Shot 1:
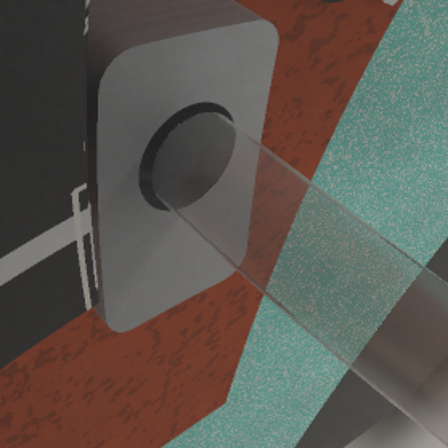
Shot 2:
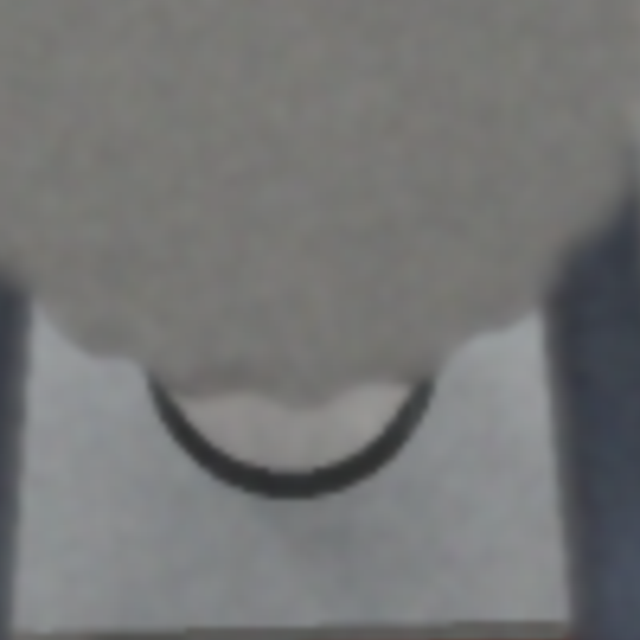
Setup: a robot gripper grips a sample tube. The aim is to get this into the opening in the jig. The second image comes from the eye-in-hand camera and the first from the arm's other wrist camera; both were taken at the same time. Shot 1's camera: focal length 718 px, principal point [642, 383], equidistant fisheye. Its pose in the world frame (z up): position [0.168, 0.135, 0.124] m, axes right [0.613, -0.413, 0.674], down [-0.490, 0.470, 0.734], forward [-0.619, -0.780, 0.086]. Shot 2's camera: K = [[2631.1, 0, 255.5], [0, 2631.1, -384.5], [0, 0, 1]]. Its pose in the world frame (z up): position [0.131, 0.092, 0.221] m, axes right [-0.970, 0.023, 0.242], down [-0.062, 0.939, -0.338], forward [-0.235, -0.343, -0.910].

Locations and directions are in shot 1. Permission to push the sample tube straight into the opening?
Yes. It's lined up and straight, so guide it straight in.
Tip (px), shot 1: [191, 157]
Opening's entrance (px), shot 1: [188, 157]
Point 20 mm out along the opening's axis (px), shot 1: [266, 223]
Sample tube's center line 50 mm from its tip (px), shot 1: [427, 348]
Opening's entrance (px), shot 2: [291, 342]
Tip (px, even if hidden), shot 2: [289, 336]
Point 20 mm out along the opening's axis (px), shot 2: [290, 311]
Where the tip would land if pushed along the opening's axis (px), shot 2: [289, 336]
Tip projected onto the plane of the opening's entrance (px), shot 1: [190, 156]
